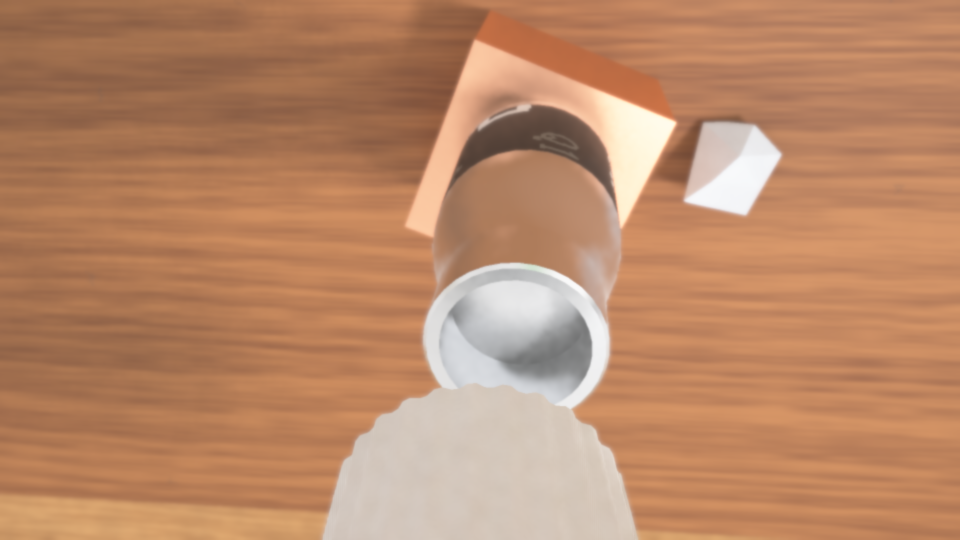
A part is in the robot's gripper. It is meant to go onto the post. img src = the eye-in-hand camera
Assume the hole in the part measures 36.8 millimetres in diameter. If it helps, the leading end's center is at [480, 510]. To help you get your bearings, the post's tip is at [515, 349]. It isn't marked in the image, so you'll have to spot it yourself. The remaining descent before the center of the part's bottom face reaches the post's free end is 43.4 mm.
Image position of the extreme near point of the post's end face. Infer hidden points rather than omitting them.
[525, 269]
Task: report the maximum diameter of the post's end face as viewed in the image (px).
180 px
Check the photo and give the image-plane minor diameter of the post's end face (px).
153 px
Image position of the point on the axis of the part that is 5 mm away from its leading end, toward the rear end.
[480, 533]
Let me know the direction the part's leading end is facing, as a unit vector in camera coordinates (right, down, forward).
[0.00, -0.37, 0.93]
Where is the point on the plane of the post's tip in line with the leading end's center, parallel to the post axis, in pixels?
[502, 349]
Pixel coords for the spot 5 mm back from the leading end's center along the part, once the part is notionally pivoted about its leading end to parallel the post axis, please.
[476, 535]
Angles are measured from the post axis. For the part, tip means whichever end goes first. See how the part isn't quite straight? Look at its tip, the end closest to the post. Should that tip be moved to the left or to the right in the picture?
Right
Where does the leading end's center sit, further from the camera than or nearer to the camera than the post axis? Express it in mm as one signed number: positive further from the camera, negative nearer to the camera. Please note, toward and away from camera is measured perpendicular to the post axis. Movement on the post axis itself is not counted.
0.5
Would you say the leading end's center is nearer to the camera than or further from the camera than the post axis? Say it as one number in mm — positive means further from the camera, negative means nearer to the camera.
0.5
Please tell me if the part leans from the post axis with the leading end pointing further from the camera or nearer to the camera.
further
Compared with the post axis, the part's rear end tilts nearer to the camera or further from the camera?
nearer
